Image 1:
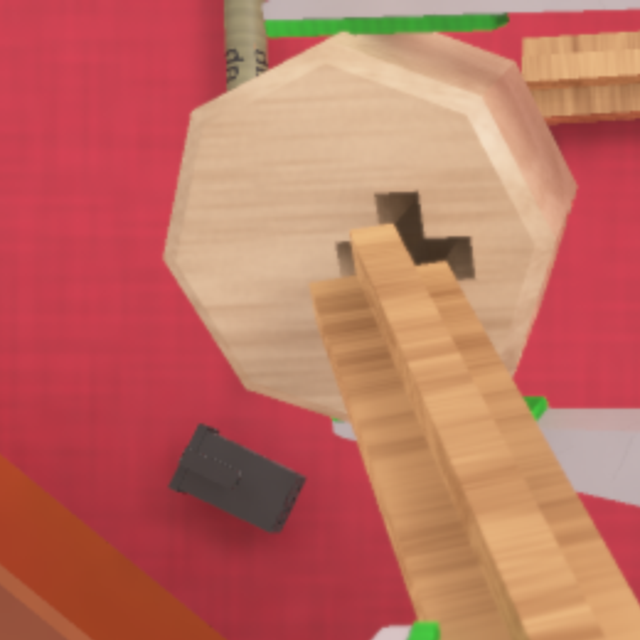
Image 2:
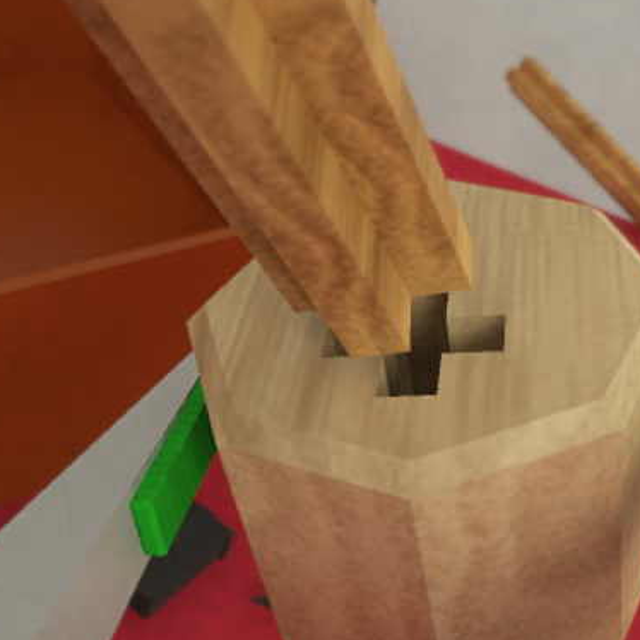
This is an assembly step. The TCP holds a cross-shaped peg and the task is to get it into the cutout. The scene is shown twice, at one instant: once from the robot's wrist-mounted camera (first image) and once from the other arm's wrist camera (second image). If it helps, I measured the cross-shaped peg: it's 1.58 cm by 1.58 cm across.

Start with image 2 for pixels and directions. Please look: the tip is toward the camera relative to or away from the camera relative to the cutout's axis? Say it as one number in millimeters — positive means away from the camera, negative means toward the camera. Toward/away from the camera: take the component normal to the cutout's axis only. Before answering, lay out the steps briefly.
Image 2: tip at (384, 277), cutout at (414, 335)
Image 1: tip at (381, 292), cutout at (405, 260)
Let g be the gap along the axis, d the offset away from image 2's camera, and s the offset to the right in image 2
s ≈ -1.8 mm
In image 2 it looks 5.5 mm out along the axis: 0.79 g + 0.61 d + 0.01 s = 5.5
In image 1 it looks -0.1 mm across the axis (right is positive): -0.59 d - 0.81 s = -0.1
Solving: g = 4.9 mm, d = 2.6 mm
So: 2.6
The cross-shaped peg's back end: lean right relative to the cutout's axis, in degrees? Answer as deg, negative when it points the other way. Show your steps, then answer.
Tip at (384, 277)
20 mm back along its center line: (295, 122)
If it were straight, that would be at (347, 61)
The difference has a component of 58.4 px left
At about 13.89 px/mm, that's 58.4 / 13.89 = 4.2 mm
Its back end leans asin(4.2 / 20) = 12° that way, so its tip points right
So: -12
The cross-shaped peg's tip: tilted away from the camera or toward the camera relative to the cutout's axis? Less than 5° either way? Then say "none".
Away
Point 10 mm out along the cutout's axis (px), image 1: (389, 283)
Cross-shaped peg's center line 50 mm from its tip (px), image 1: (476, 503)
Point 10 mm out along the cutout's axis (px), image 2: (400, 241)
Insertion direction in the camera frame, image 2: [0.03, 0.78, 0.63]
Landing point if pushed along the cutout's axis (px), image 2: (391, 321)
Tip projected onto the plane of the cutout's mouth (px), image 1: (389, 280)
